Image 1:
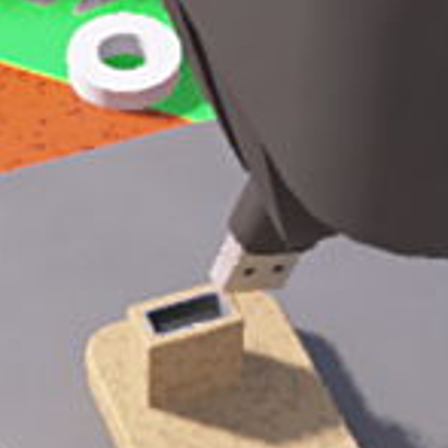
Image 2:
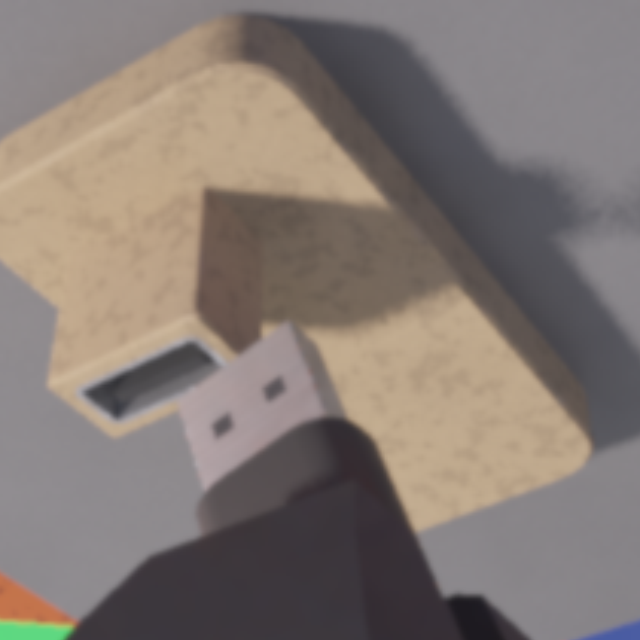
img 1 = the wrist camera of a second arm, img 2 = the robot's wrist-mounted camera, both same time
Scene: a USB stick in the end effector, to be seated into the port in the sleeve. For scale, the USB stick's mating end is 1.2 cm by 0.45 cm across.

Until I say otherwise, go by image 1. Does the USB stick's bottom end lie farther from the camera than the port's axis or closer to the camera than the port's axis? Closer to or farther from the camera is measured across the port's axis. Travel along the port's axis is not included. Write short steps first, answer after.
Image 1: tip at (246, 281), port at (186, 313)
Image 2: tip at (246, 371), port at (153, 381)
Let g be the gap along the axis, d the offset away from image 1's camera, and s the offset to the right in image 1
s ≈ 9.3 mm
In image 1 it looks 5.4 mm out along the axis: 0.64 g + 0.76 d - 0.02 s = 5.4
In image 2 it looks -1.5 mm out along the axis: 0.77 g - 0.61 d - 0.19 s = -1.5
Solving: g = 3.7 mm, d = 4.2 mm
Final answer: Farther
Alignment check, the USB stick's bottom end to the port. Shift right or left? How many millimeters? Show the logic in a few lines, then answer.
Tip at (246, 281), port at (186, 313)
Gap along the axis ≈ 3.7 mm
Pushed straight in, it lands at (245, 296)
Its miss has a component of 57.3 px right
Scale that way ≈ 6.14 px/mm
Offset = 57.3 / 6.14 = 9.3 mm
Final answer: 9.3 mm left
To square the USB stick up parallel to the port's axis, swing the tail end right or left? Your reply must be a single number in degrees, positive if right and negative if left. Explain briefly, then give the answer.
Tip at (246, 281)
10 mm back along its center line: (267, 241)
If it were straight, that would be at (249, 240)
The difference has a component of 18.1 px right
At about 6.35 px/mm, that's 18.1 / 6.35 = 2.9 mm
Its tail end leans asin(2.9 / 10) = 17° that way, so its tip points left
Final answer: -17
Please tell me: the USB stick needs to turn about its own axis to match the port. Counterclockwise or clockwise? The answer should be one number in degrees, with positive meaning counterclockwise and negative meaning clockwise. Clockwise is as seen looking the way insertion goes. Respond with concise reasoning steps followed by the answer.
Across its tip, its midline runs from (213, 285) to (278, 278)
Matched to the port, that would run from (213, 285) to (278, 278)
So it's rolled about 0°
Final answer: 0
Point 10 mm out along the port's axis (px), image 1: (188, 272)
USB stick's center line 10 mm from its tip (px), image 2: (278, 458)
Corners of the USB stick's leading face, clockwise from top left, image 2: (175, 399), (288, 317), (318, 343), (207, 423)
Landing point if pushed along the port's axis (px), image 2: (248, 338)
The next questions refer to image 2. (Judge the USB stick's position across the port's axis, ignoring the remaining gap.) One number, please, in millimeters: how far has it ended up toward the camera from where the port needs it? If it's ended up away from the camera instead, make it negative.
+6.5 mm
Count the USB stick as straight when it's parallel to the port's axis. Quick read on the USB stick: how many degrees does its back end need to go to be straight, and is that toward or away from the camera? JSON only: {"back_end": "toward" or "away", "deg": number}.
{"back_end": "away", "deg": 6}
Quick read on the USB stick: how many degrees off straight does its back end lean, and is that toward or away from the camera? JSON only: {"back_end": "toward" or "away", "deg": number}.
{"back_end": "toward", "deg": 6}
